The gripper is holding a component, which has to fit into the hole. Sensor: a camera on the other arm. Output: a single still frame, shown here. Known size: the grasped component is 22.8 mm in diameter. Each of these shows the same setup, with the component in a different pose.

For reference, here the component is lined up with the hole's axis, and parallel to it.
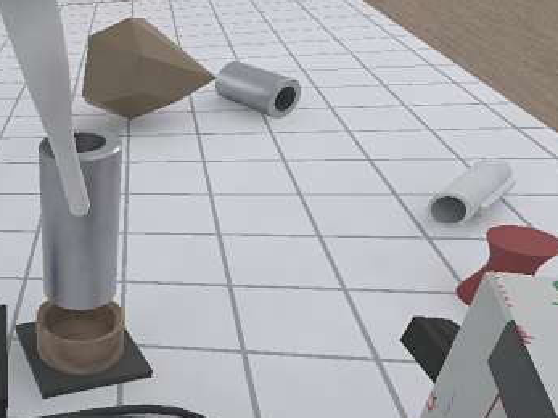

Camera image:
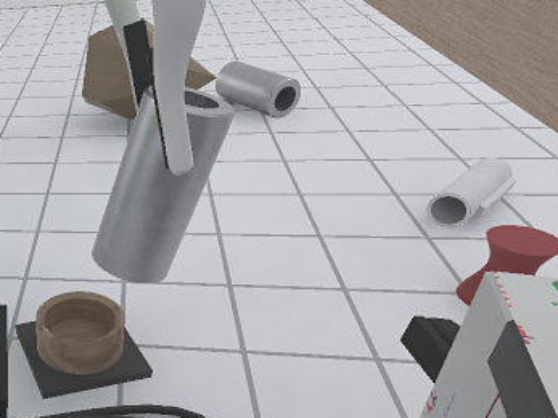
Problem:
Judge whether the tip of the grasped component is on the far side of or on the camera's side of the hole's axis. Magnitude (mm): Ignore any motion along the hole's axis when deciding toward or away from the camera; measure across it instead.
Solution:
camera's side, 4.8 mm
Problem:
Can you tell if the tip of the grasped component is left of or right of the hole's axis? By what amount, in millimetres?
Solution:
right, 14.6 mm

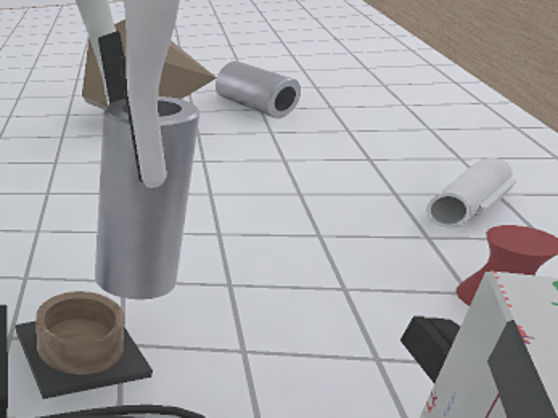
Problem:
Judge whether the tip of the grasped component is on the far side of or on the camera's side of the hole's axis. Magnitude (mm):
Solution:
camera's side, 10.8 mm
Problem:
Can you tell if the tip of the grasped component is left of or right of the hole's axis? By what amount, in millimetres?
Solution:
right, 16.2 mm

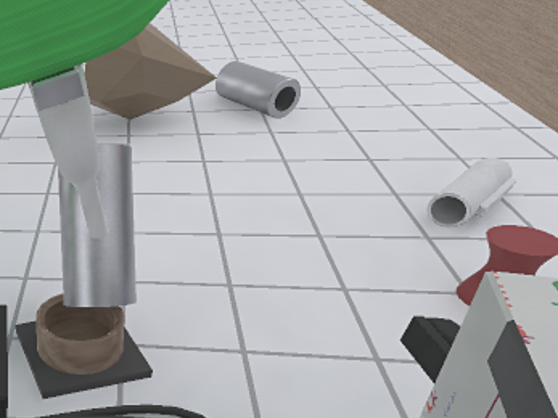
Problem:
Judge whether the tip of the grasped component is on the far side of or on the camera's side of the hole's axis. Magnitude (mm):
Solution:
camera's side, 1.2 mm
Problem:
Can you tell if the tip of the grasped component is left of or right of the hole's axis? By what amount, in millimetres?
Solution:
right, 6.3 mm
